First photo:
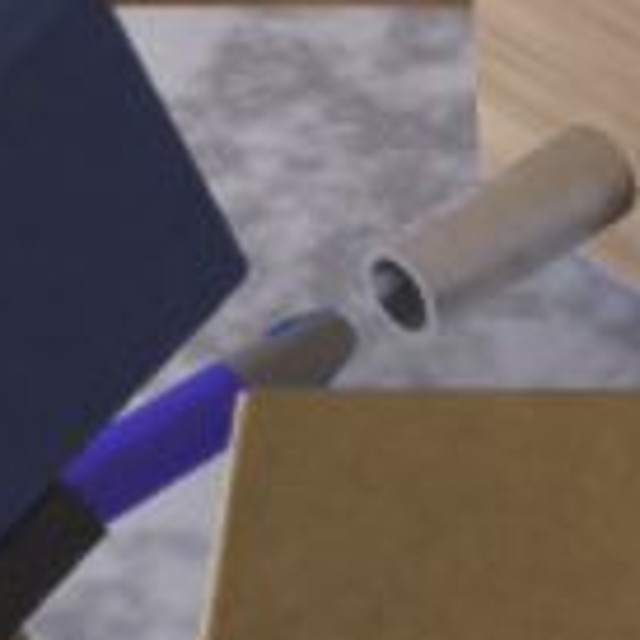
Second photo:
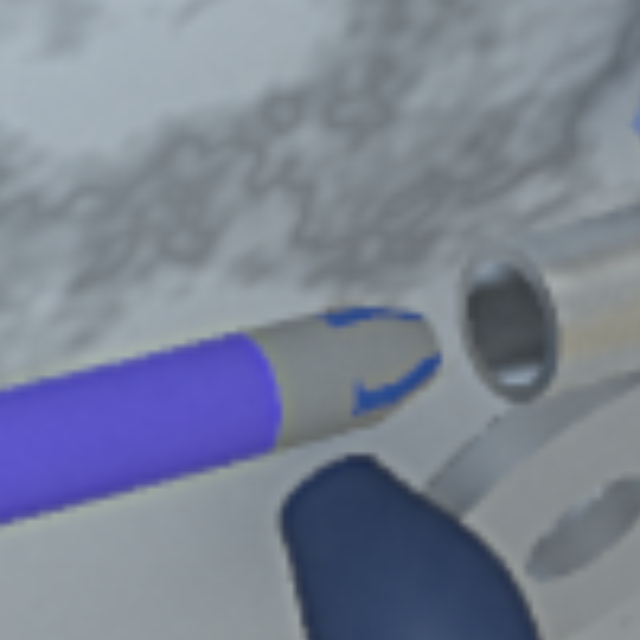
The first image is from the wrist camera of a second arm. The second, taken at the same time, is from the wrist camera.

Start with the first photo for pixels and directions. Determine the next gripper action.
It's lined up and straight, so guide it straight in.
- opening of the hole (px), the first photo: [399, 295]
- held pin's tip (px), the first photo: [341, 331]
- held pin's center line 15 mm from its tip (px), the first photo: [222, 404]
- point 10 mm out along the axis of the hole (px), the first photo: [323, 342]
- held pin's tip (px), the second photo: [417, 349]
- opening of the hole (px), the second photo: [506, 323]
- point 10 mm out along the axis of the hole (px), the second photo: [389, 355]
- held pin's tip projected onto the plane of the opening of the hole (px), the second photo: [507, 324]
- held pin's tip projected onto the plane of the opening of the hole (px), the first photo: [399, 295]
